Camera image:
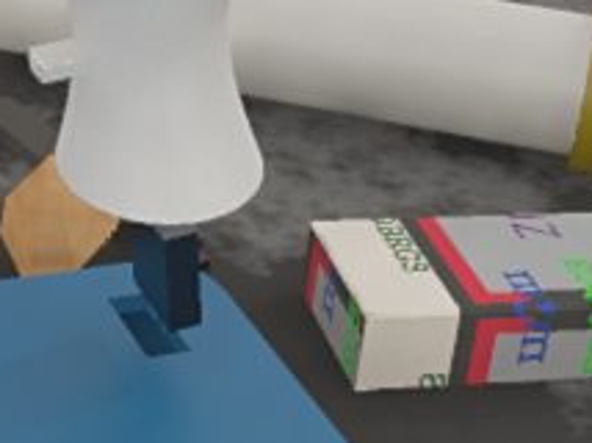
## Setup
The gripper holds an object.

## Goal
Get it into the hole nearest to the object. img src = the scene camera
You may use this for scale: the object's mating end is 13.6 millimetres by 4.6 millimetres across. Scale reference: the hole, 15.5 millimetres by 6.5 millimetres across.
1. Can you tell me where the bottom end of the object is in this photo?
x=167, y=304
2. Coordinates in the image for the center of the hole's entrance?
x=148, y=324
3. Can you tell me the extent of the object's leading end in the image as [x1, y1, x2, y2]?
[135, 276, 200, 333]
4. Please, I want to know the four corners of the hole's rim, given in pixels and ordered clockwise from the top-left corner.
x=106, y=298, x=148, y=292, x=191, y=351, x=147, y=358
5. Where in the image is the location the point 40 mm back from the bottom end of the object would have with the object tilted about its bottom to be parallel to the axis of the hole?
x=195, y=32
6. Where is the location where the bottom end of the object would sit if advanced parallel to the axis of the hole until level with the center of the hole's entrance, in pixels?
x=163, y=344
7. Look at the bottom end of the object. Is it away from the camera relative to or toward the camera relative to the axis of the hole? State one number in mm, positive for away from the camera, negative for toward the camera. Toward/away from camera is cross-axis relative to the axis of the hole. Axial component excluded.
-4.8
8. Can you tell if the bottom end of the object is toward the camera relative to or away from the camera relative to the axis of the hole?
toward
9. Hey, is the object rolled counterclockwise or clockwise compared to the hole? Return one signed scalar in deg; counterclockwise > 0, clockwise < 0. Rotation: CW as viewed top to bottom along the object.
-1
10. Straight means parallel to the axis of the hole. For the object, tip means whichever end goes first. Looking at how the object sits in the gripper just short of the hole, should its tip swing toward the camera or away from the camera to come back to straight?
Its tip should swing 3° toward the camera.
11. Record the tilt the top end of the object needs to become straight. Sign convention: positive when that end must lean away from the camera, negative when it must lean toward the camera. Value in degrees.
3°
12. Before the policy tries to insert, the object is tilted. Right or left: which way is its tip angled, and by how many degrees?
Right, 8 degrees
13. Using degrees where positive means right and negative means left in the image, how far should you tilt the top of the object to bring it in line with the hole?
8°
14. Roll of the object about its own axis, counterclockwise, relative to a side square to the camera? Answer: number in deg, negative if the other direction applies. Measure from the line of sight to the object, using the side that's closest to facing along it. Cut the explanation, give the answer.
20
